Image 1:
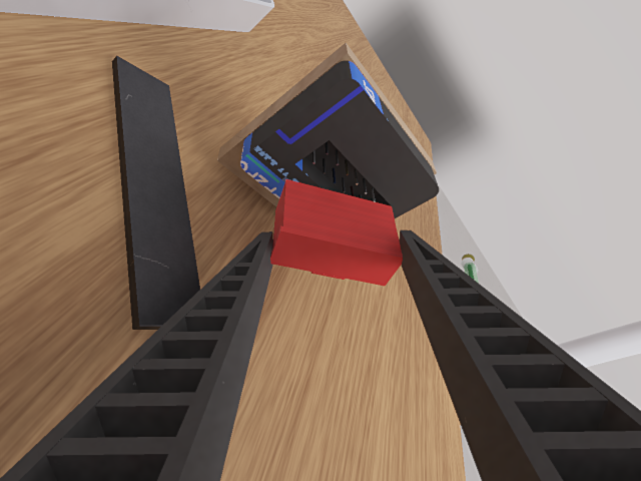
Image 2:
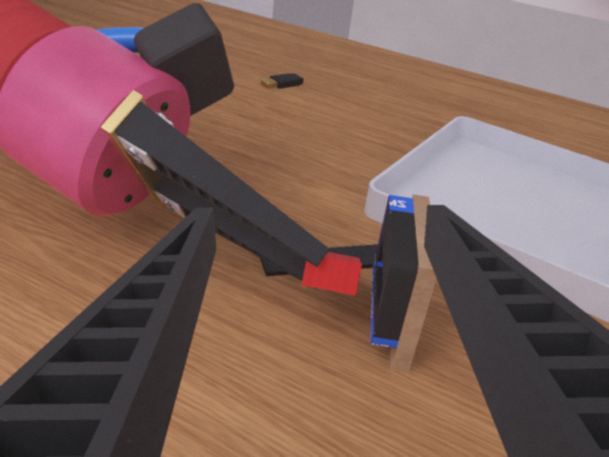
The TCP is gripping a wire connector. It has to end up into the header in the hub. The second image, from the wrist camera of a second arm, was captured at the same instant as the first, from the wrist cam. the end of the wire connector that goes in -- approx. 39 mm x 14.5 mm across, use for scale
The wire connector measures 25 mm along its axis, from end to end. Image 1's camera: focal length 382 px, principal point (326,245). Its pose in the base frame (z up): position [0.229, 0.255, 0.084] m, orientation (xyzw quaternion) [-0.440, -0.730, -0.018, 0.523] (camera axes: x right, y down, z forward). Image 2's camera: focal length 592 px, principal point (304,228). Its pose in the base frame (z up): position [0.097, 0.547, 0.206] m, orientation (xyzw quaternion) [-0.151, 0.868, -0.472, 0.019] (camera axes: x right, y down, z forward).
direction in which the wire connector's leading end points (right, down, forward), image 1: [-0.03, -0.73, 0.68]
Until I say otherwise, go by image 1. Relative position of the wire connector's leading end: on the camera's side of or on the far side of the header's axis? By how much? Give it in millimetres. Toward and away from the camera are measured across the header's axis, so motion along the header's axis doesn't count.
far side, 0.9 mm
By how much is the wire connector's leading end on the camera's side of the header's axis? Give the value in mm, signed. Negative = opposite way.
-0.9
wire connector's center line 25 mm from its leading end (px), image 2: (307,265)
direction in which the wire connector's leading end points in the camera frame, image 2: [0.98, 0.19, -0.05]
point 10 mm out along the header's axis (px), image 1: (348,204)
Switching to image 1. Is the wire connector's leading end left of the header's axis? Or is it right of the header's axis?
left
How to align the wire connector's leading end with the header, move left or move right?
right
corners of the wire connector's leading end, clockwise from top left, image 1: (286,178), (391,205), (374,233), (275,209)
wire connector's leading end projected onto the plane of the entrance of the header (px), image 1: (332,189)
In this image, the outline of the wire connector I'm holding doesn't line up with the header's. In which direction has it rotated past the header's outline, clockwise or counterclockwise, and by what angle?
Counterclockwise, 32°.
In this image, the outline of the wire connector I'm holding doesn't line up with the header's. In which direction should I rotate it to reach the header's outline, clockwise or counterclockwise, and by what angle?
Clockwise, 32°.
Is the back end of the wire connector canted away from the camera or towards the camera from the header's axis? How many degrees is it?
towards, 2 deg
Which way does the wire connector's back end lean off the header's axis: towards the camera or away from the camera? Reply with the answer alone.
towards
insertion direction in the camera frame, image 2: [0.99, 0.15, -0.03]
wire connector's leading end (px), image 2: (357,275)
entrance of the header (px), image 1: (346,186)
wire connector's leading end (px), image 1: (333,207)
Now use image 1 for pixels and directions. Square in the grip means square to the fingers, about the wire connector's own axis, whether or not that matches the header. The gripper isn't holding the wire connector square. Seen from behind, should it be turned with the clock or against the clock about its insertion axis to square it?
It should be turned against the clock.
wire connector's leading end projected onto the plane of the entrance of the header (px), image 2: (377,278)
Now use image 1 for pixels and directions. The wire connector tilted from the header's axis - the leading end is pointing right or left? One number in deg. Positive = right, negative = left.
0
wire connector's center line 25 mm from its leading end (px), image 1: (337,260)
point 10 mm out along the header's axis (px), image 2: (359,270)
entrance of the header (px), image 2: (379,273)
